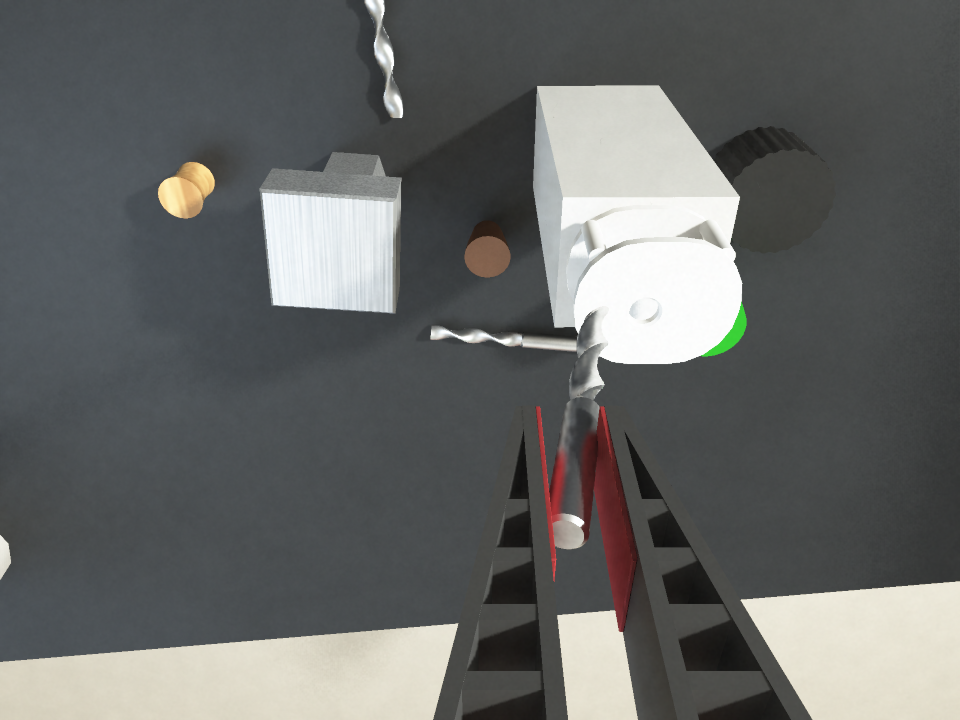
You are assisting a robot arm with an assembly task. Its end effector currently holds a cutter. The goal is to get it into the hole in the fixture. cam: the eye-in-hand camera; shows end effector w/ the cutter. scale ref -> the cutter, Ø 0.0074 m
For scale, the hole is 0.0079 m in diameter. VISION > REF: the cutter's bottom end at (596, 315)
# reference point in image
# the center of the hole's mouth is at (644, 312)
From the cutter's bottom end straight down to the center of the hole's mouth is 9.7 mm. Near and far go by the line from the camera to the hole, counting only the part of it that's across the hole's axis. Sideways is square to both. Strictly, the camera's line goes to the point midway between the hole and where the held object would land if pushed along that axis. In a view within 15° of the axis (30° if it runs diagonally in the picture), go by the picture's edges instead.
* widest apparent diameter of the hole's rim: 31 px
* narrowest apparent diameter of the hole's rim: 25 px
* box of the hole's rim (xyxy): [629, 299, 659, 325]
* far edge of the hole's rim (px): (647, 324)
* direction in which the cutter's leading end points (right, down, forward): [0.20, -0.49, 0.85]
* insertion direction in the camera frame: [0.00, -0.58, 0.82]
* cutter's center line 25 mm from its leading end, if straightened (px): (611, 375)
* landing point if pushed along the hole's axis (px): (591, 295)
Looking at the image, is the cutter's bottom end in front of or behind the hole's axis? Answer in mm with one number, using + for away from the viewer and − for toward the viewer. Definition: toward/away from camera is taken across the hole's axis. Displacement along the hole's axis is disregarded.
-9.8
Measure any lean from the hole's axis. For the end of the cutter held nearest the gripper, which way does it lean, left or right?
left
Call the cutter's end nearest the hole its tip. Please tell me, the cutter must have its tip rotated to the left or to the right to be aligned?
To the left.
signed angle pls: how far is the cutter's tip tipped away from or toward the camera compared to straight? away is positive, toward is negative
+9°
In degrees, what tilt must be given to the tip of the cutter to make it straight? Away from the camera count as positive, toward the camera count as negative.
-9°
